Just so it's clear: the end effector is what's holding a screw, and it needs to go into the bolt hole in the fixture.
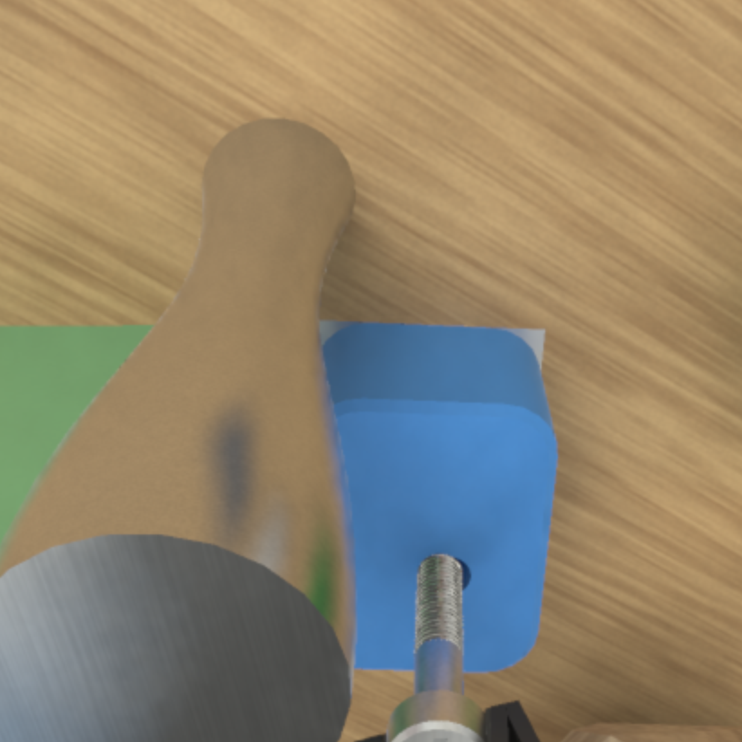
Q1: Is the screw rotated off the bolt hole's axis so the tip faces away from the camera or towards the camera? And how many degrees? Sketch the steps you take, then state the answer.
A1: If it were straight, the screw would be seen about 35° from end-on
It's seen about 34° from end-on
Its back end leans 35 - 34 = 1° towards the camera, so its tip points away from the camera
Answer: 1° away
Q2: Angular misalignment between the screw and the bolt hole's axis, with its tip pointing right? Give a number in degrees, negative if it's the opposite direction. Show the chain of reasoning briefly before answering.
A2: Tip at [439, 571]
30 mm back along its center line: [438, 725]
If it were straight, that would be at [445, 730]
The difference has a component of 7.1 px left
At about 8.98 px/mm, that's 7.1 / 8.98 = 0.8 mm
Its back end leans asin(0.8 / 30) = 2° that way, so its tip points right
Answer: 2
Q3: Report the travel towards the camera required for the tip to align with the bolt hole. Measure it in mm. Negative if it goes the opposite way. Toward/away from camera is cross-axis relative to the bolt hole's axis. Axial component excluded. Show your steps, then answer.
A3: Tip at [439, 571], bolt hole at [447, 576]
Gap along the axis ≈ 0.3 mm
Pushed straight in, it lands at [439, 570]
Its miss has a component of 6.7 px towards the camera
Scale that way ≈ 6.19 px/mm
Offset = 6.7 / 6.19 = 1.1 mm
Answer: -1.1
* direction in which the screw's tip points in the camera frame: [0.00, -0.38, 0.93]
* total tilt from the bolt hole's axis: 2°
